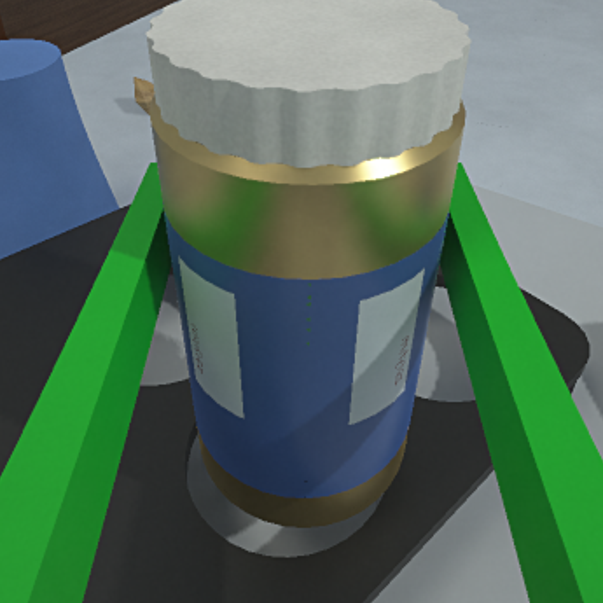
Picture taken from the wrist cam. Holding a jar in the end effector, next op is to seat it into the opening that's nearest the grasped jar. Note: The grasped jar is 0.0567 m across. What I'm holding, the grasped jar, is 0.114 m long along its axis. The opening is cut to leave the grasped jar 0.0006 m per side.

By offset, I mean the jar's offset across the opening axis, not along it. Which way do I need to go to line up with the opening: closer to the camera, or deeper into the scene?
Closer to the camera.

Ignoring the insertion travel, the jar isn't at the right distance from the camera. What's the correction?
Bring it closer to the camera.

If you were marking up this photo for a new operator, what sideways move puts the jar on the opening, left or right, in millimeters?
Left, 4.2 mm

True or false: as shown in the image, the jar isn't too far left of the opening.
True
